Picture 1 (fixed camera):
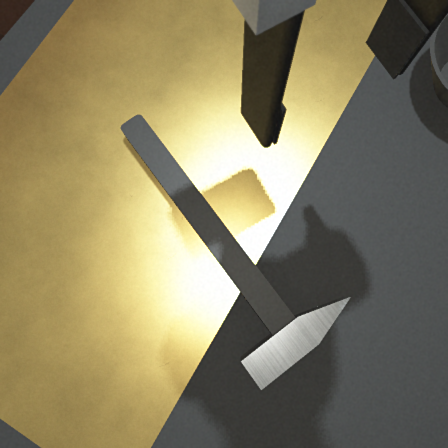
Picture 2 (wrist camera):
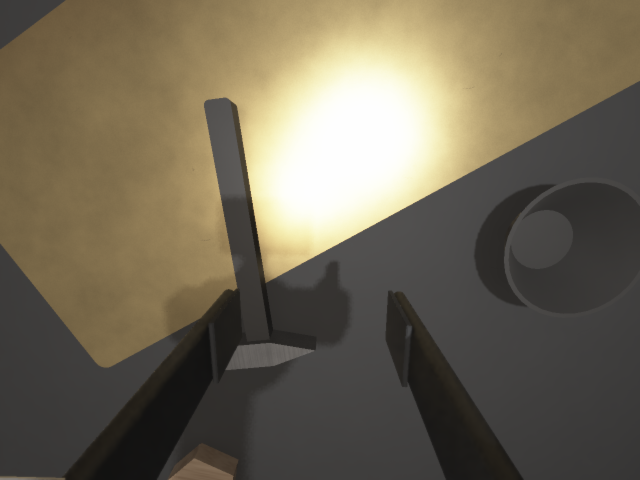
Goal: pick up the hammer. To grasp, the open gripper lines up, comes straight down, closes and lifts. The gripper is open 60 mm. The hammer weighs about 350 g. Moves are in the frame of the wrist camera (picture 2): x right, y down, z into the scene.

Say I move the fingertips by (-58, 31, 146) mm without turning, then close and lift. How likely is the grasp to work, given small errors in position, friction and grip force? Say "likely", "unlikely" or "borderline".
borderline

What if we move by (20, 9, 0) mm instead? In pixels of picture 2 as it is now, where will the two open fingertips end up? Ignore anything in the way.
(289, 334) and (435, 336)

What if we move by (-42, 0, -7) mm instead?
(129, 317) and (282, 319)

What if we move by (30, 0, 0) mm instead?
(312, 313) and (458, 315)
